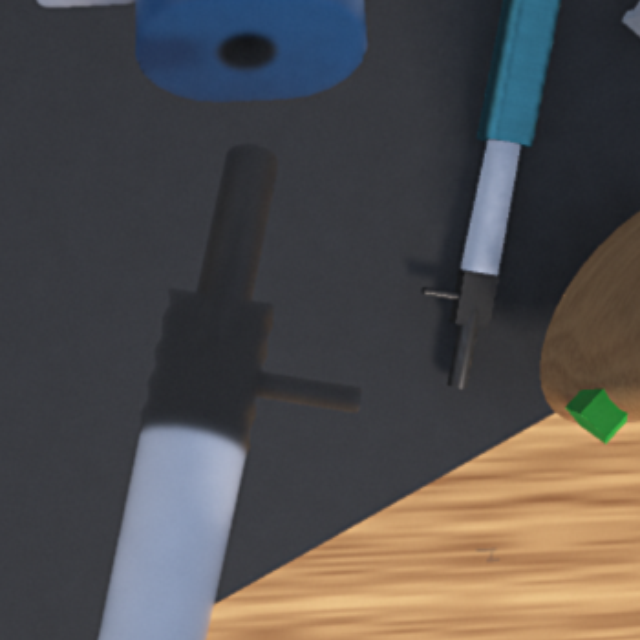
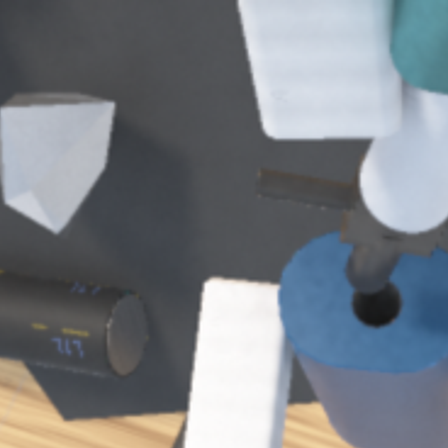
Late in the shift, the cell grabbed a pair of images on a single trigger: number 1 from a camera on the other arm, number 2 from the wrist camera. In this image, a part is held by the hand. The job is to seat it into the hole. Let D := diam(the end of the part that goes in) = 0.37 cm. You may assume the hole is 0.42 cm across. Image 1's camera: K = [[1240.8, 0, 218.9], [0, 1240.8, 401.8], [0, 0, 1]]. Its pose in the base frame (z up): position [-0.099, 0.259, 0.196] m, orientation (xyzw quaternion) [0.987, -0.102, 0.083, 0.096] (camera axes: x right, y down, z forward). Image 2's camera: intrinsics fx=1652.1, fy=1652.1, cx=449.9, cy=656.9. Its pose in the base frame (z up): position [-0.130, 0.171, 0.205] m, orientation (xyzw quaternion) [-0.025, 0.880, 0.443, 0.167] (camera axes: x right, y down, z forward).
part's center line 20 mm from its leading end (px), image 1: (197, 424)
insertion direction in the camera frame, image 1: [-0.02, -0.93, 0.36]

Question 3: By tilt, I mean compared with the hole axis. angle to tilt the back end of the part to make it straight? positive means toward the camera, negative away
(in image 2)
-3°
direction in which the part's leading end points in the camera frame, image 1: [0.19, -0.92, 0.33]
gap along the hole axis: 9 mm
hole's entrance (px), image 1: (247, 51)
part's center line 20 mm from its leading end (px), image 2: (406, 190)

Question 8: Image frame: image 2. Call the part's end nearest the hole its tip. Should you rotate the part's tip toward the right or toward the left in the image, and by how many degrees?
Toward the right, 12°

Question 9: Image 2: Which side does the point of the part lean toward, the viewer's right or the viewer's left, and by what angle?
The viewer's left, 12°
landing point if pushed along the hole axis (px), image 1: (249, 52)
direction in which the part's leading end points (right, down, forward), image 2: [-0.18, 0.05, 0.98]
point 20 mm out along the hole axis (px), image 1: (255, 300)
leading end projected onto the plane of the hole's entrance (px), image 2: (375, 301)
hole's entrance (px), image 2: (376, 302)
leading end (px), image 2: (367, 271)
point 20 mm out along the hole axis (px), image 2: (357, 229)
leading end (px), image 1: (252, 158)

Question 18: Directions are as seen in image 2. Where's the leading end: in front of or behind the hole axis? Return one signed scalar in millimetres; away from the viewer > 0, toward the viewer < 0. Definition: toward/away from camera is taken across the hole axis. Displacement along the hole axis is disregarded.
0

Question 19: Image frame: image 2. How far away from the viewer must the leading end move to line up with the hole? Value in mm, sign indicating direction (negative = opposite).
0

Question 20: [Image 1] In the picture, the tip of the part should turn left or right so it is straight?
left

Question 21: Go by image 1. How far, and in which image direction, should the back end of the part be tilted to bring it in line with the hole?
12° to the right
